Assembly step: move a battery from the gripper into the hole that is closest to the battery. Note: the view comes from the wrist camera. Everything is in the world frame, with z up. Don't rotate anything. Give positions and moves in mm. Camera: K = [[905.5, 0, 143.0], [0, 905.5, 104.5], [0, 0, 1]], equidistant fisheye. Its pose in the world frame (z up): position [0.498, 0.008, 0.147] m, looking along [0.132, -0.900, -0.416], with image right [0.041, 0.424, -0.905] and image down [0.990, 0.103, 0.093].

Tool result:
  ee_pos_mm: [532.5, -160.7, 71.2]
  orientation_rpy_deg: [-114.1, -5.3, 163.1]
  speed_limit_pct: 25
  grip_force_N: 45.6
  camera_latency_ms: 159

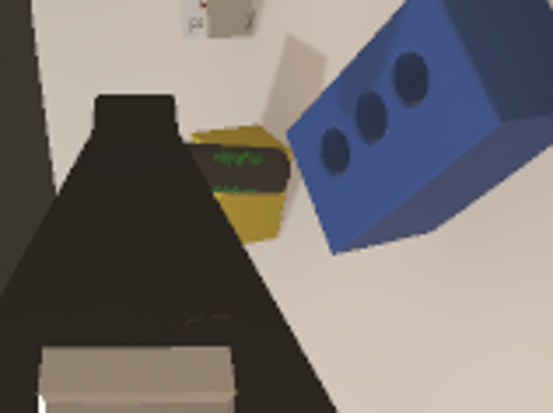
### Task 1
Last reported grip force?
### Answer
45.6 N
